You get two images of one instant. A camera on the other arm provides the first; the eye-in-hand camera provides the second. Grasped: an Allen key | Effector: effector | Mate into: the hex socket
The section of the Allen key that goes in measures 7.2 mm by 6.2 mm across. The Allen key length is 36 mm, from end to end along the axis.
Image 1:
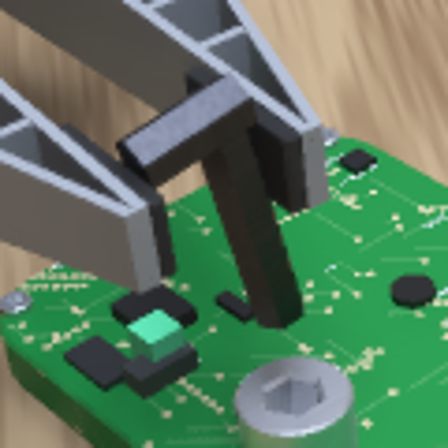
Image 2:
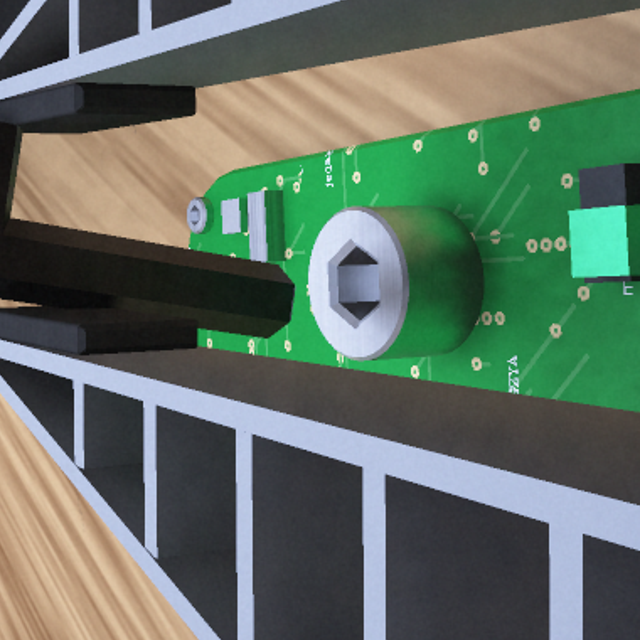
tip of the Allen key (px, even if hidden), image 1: [280, 313]
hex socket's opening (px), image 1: [293, 393]
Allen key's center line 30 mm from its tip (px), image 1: [218, 128]
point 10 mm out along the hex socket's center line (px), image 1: [285, 333]
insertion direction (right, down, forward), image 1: [0.07, 0.71, 0.70]
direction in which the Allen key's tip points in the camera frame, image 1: [0.20, 0.62, 0.76]
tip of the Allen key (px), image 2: [276, 302]
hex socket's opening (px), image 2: [353, 283]
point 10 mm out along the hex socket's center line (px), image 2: [269, 287]
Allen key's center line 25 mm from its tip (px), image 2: [40, 263]
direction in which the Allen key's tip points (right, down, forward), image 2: [0.92, 0.15, 0.37]
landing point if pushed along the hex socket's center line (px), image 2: [370, 298]
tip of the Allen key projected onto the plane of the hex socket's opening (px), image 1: [289, 379]

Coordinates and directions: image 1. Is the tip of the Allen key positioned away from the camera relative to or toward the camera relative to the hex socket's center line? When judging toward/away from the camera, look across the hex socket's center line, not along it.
away

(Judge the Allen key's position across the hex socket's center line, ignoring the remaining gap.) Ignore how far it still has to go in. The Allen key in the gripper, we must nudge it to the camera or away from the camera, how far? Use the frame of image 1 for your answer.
To the camera, 2.9 mm.

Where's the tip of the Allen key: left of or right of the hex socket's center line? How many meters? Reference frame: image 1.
left, 0.0002 m

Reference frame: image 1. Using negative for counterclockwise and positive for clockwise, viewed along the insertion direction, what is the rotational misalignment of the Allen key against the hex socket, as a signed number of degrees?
+3.8°

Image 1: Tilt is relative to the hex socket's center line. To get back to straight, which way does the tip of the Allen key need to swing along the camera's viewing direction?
Toward the camera

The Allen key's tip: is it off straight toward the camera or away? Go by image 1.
Away, by 5.6°.

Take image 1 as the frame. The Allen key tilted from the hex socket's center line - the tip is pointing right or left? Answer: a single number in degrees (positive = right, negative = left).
+8.2

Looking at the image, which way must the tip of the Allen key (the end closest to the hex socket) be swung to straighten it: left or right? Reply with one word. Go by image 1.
left

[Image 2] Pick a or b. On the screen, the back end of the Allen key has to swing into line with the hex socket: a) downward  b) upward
a

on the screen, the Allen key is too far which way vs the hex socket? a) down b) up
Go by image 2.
a

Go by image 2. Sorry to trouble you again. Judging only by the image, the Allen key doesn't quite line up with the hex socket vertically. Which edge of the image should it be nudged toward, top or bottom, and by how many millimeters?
Top, 1.5 mm
